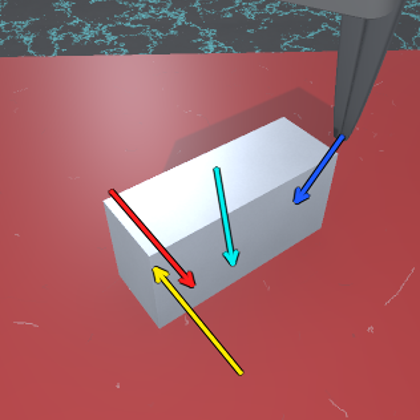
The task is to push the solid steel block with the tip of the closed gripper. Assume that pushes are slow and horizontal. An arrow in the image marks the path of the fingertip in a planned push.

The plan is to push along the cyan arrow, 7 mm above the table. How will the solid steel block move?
It slides, and turns clockwise by about 30° (seen from above).
